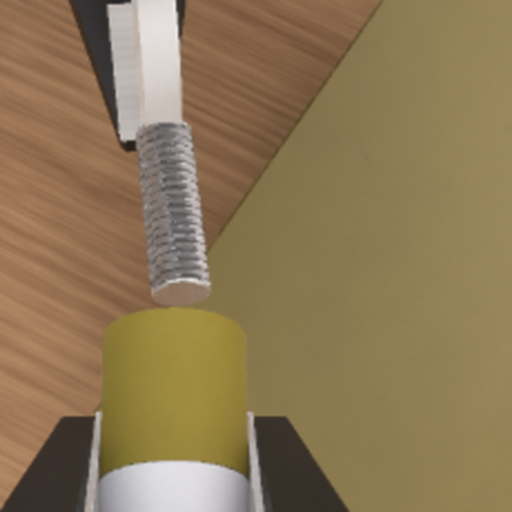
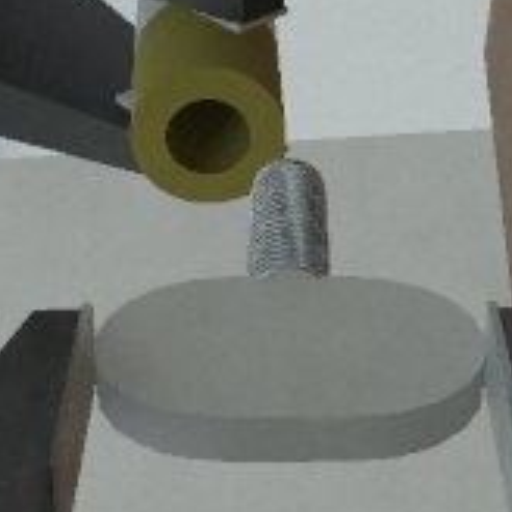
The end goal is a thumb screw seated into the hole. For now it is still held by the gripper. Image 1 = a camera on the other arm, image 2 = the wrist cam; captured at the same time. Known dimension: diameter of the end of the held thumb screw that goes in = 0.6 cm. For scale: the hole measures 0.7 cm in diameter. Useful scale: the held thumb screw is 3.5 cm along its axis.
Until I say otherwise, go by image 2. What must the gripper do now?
Tilt the thumb screw's back end 3° right and 6° away from the camera, pivoting on its tip. Shift the thumb screw 6.2 mm left and 0.9 mm toward the camera. Then guide it straight in.
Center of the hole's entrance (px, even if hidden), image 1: (174, 339)
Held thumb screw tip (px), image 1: (181, 294)
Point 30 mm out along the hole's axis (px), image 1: (174, 62)
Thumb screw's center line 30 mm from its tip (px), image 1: (152, 33)
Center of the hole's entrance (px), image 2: (208, 137)
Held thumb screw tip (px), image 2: (288, 190)
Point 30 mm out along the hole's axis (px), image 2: (213, 354)
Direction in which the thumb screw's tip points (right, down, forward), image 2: [0.01, -0.52, 0.85]
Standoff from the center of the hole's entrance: 7.6 mm
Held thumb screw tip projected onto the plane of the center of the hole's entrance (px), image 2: (284, 142)
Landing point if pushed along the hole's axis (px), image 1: (181, 366)
